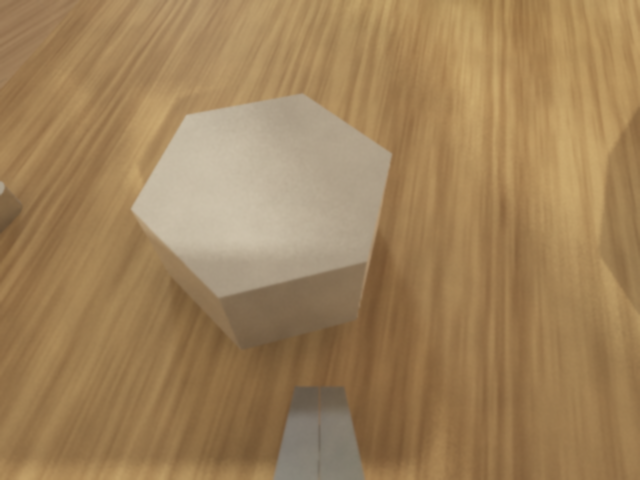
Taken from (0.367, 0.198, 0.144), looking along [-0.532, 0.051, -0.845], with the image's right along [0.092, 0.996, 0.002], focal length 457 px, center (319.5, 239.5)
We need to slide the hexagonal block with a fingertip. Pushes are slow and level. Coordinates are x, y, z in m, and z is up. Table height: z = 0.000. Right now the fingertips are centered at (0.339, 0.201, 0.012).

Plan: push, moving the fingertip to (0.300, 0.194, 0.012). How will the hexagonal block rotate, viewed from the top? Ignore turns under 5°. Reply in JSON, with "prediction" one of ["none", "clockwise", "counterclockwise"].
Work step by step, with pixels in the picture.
The push goes from (319, 407) to (289, 285).
In the picture, it goes mostly up.
The center of mass is at (272, 218). Projected to the push's height, it's at (274, 232).
The push's line passes through the center of mass.
Pushing up, through the center of mass, slides it with almost no turn.
Answer: {"prediction": "none"}

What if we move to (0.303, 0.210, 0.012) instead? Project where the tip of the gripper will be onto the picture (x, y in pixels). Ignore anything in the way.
(339, 289)
